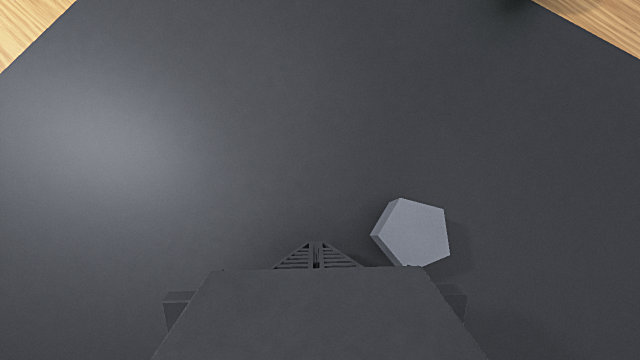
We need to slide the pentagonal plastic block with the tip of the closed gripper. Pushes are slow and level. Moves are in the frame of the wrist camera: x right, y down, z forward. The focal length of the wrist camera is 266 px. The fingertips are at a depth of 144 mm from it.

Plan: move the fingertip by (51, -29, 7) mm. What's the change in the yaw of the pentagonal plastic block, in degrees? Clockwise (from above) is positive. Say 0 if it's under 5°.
50

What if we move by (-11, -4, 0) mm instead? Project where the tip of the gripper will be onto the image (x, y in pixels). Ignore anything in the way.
(295, 245)

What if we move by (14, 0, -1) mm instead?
(342, 254)
